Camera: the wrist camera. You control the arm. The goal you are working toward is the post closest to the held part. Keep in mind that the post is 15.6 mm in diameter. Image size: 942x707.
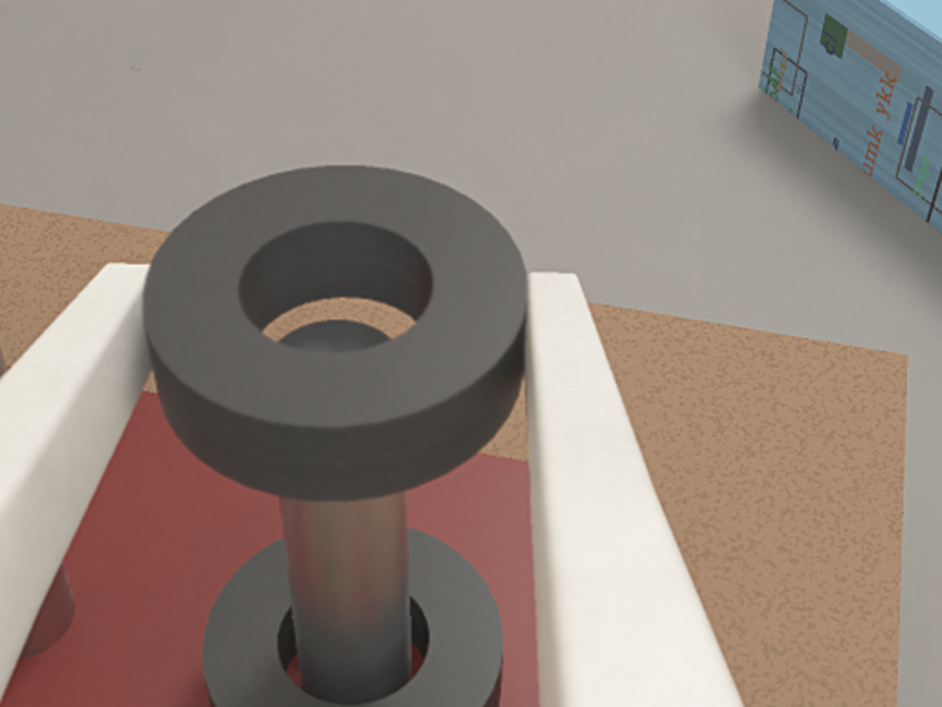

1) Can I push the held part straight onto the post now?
Yes. It's lined up and straight, so slide it straight on.
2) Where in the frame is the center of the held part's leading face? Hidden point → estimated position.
(341,361)
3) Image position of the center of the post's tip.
(334,367)
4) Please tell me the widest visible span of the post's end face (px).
139 px
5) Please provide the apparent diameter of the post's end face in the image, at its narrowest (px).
99 px
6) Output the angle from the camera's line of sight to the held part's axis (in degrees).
45 deg
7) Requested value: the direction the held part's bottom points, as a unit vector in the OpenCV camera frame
[-0.01, 0.72, 0.70]
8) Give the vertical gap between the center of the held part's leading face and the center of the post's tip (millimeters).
0.1 mm
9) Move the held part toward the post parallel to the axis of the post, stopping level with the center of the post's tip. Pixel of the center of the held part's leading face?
(341,362)
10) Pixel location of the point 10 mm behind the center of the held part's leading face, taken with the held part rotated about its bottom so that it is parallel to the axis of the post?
(337,296)
